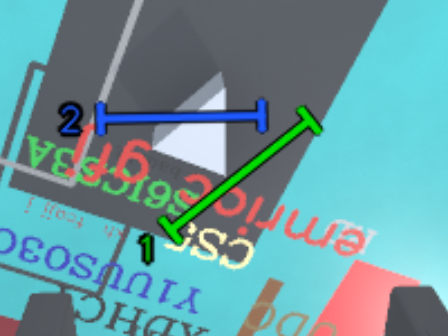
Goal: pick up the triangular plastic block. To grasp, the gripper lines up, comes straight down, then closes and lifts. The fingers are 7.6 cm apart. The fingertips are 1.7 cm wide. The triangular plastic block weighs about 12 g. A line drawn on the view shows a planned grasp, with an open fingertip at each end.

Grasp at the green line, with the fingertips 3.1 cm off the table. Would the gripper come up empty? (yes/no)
yes
